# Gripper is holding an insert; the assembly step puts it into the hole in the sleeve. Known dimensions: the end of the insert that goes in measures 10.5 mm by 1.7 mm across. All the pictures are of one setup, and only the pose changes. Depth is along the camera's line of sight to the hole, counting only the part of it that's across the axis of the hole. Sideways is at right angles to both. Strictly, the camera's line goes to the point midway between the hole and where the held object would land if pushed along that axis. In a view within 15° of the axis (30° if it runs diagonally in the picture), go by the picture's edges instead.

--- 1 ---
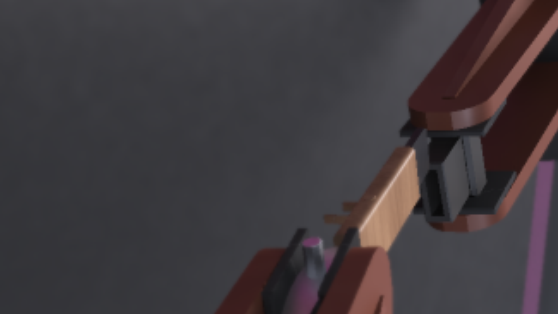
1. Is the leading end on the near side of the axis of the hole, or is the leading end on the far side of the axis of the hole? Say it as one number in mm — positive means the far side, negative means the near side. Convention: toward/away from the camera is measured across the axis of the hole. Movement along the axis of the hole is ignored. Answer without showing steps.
-9.5
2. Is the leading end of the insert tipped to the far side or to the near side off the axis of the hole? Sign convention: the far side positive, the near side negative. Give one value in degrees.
1
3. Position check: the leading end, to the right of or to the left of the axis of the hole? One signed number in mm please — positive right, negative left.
-7.6

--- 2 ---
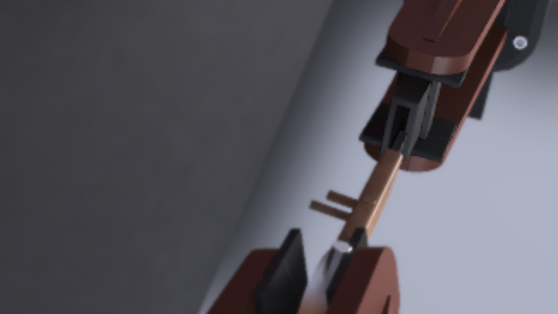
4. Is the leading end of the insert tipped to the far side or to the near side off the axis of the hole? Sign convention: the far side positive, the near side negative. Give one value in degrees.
1
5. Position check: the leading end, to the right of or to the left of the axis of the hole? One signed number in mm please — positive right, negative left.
2.0

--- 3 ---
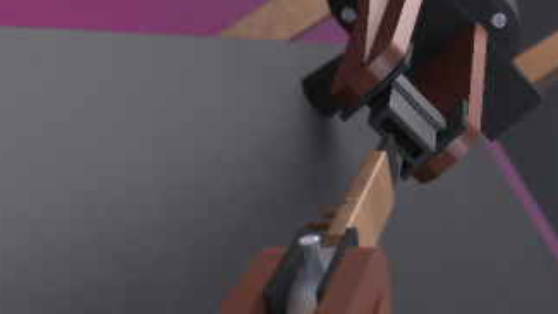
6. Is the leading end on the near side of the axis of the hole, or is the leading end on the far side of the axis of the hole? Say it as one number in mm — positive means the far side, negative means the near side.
0.6
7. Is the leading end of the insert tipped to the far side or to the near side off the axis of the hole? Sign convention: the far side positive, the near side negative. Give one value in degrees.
-5
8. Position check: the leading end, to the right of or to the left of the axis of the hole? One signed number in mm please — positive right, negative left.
-1.4

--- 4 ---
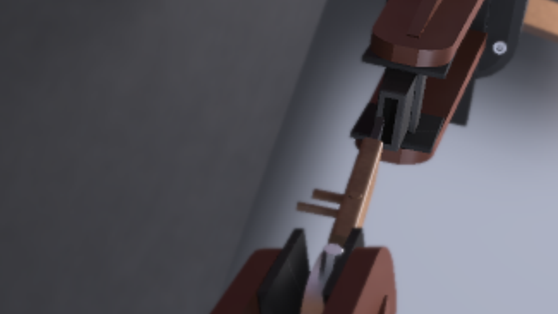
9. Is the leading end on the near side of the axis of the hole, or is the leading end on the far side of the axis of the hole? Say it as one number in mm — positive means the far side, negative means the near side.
-4.7
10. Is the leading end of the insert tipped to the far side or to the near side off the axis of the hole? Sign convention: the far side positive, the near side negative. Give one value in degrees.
-3

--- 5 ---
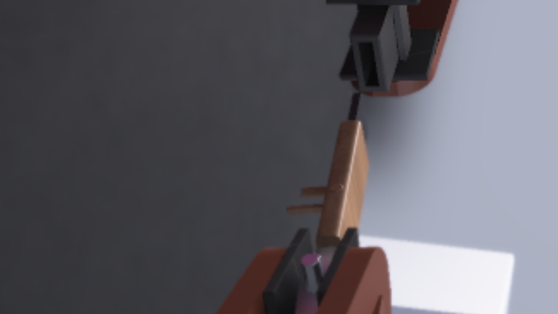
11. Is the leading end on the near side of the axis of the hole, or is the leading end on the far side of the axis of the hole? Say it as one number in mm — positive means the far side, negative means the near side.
5.5
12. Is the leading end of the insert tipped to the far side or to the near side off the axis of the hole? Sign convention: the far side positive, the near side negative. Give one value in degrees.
4
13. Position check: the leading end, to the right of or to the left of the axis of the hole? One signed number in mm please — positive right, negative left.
1.5
